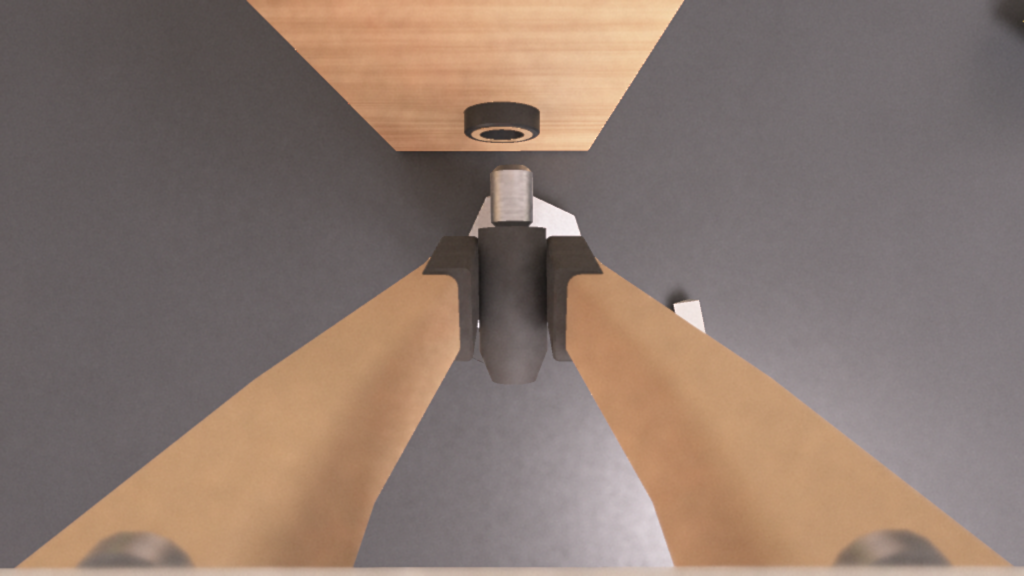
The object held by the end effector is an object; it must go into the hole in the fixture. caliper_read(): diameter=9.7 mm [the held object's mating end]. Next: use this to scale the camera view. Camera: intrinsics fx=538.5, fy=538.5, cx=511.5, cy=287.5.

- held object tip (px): [511, 167]
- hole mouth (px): [502, 134]
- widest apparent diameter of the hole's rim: 45 px
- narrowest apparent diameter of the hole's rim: 11 px
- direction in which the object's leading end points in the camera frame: [-0.01, -1.00, -0.04]
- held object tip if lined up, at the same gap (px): [502, 167]
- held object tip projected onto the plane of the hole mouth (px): [511, 134]
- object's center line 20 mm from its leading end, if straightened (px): [511, 254]
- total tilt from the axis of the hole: 1°
